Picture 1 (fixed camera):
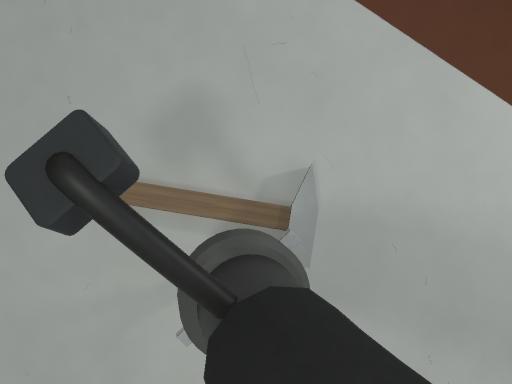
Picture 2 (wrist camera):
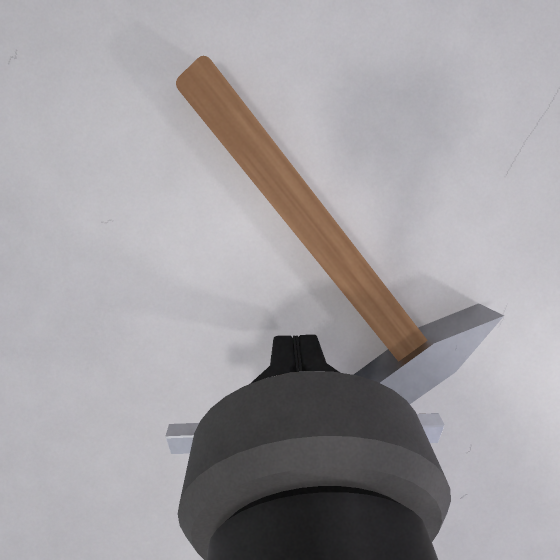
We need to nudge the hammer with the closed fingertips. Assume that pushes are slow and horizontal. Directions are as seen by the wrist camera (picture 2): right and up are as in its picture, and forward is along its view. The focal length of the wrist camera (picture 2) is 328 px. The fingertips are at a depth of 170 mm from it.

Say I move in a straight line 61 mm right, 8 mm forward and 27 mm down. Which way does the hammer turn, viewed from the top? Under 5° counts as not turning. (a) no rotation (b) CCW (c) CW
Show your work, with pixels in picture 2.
The push goes from (295, 343) to (407, 390).
In picture 2, it goes mostly right.
The center of mass is at (403, 347).
The push's line passes below the center of mass.
Pushing right, below the center of mass, turns it counterclockwise.
Answer: b

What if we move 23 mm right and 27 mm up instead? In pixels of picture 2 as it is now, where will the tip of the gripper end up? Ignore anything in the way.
(339, 290)
